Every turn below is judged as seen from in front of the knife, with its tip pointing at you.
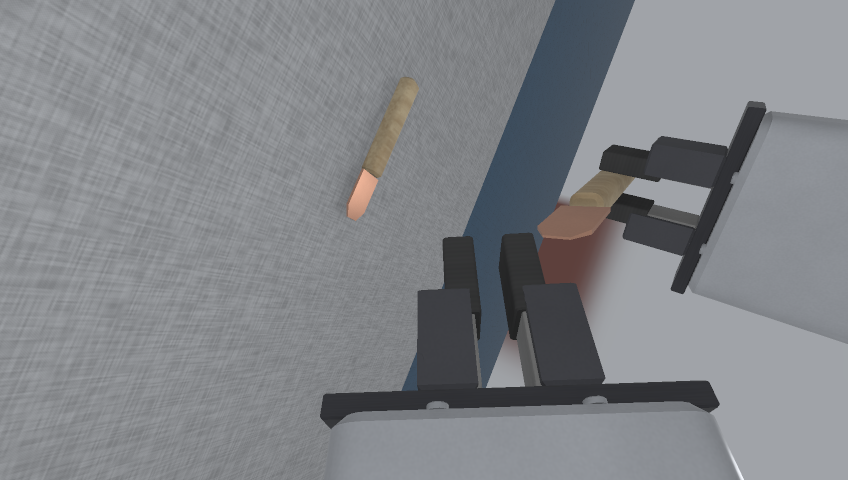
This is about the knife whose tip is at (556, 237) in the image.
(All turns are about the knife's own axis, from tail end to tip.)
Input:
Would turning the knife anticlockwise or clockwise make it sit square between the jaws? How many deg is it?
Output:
14 degrees clockwise
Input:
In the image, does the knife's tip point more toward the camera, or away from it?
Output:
toward
